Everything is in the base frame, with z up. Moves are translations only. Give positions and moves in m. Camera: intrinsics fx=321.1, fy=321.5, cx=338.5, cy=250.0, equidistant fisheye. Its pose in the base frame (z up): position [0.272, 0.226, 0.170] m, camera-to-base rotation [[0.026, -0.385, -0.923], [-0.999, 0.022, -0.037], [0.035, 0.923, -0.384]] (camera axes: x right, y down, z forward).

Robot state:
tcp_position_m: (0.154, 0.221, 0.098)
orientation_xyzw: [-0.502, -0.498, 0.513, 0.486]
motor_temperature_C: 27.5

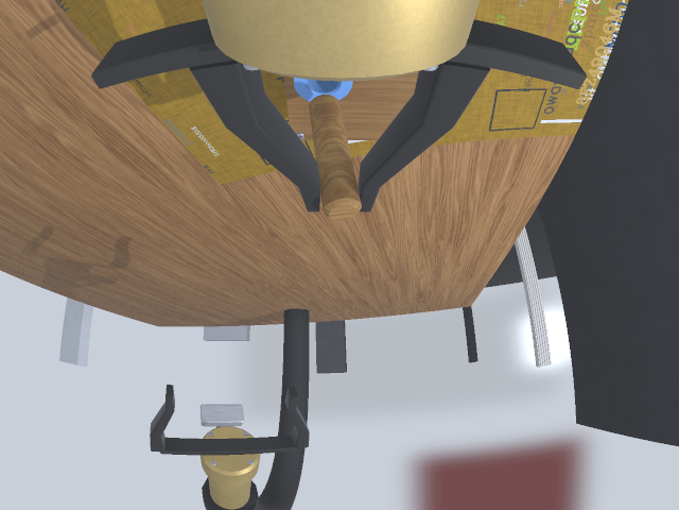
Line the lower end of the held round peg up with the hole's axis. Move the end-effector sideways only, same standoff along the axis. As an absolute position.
(0.159, 0.221, 0.098)
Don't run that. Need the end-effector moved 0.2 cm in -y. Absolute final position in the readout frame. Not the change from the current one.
(0.154, 0.219, 0.098)
